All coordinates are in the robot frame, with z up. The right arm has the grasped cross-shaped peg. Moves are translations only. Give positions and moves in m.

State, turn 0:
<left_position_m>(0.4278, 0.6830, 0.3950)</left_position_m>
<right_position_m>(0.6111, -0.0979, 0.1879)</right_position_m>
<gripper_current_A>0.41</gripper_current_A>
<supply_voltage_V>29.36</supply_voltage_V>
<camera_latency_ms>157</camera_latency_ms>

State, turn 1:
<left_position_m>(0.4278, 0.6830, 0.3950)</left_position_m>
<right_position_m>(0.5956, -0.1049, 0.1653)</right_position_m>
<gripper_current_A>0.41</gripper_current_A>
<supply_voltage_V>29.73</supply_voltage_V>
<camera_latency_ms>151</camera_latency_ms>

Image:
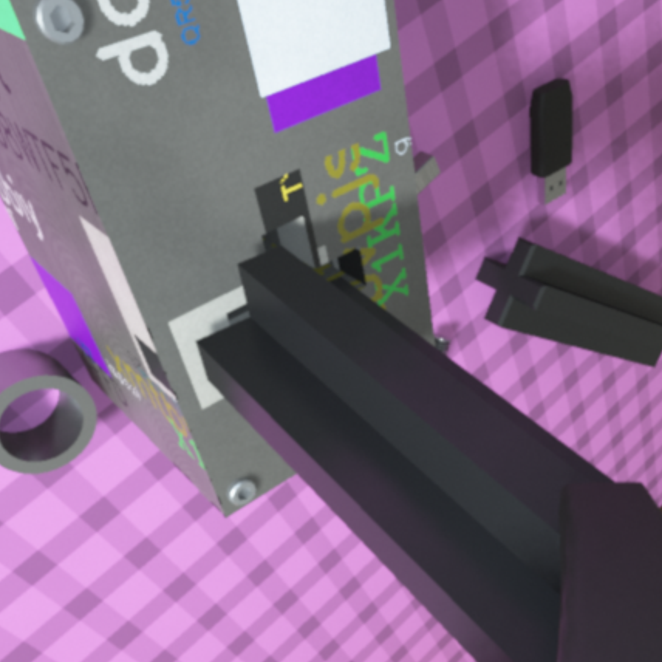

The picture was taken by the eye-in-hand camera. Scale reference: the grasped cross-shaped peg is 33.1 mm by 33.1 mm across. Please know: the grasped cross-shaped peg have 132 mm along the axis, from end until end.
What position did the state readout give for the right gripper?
(0.5956, -0.1049, 0.1653)
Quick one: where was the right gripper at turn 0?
(0.6111, -0.0979, 0.1879)
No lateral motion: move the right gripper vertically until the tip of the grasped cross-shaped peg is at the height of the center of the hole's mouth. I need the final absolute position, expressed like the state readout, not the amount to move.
(0.5956, -0.1049, 0.1617)
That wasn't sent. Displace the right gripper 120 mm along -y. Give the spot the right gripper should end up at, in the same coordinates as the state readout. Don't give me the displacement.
(0.5956, -0.2249, 0.1653)
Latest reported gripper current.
0.41 A
